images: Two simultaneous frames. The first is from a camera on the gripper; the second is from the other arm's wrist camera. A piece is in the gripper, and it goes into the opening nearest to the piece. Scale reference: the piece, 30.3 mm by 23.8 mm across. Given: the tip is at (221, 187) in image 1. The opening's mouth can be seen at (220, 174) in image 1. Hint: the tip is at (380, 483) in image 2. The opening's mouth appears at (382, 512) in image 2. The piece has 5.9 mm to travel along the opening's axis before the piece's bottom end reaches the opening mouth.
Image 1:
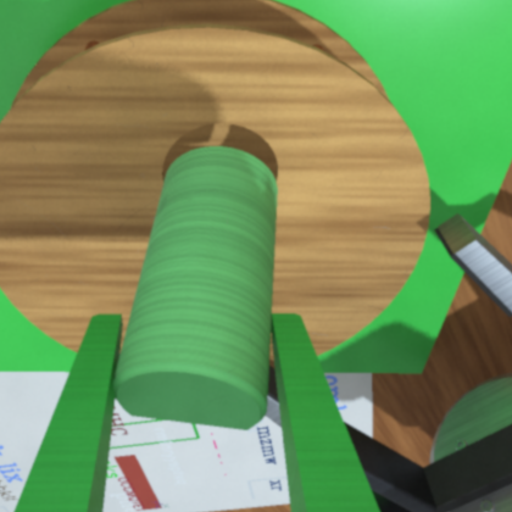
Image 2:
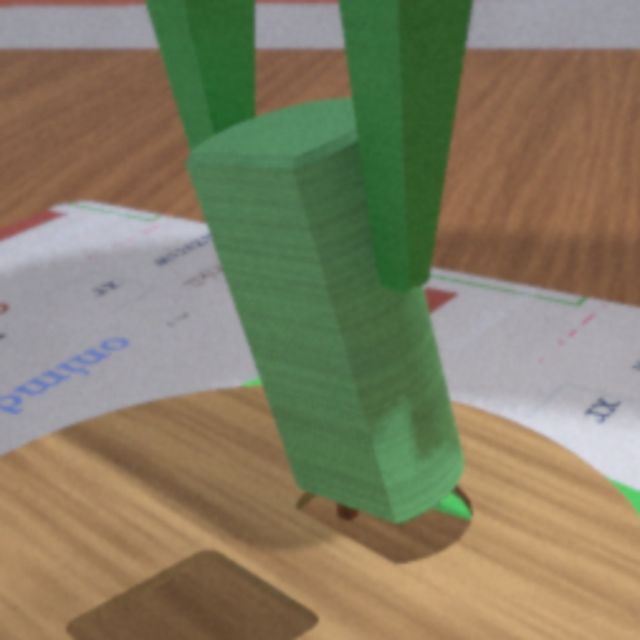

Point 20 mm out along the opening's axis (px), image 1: (223, 219)
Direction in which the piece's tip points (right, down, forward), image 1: [0.13, -0.72, 0.69]
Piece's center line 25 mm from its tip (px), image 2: (343, 357)
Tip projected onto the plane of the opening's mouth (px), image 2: (382, 512)
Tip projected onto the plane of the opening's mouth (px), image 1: (220, 174)
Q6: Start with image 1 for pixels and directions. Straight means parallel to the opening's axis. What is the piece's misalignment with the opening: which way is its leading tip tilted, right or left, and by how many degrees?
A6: Right, 8.5 degrees
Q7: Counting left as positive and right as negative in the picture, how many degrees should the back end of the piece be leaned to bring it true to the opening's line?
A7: -8.5°
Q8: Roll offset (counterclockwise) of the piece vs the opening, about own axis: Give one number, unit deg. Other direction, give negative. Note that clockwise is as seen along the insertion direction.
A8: 0.9
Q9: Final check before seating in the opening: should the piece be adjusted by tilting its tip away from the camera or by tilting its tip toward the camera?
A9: It should be adjusted by tilting its tip 8.3° away from the camera.
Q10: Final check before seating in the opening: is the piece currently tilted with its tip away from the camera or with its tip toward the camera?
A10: It is tilted with its tip 8.3° toward the camera.
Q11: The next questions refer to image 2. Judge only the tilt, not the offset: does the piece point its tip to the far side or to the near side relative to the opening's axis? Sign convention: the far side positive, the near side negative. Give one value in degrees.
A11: 0.6
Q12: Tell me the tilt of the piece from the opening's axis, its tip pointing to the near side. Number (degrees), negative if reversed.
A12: -0.6
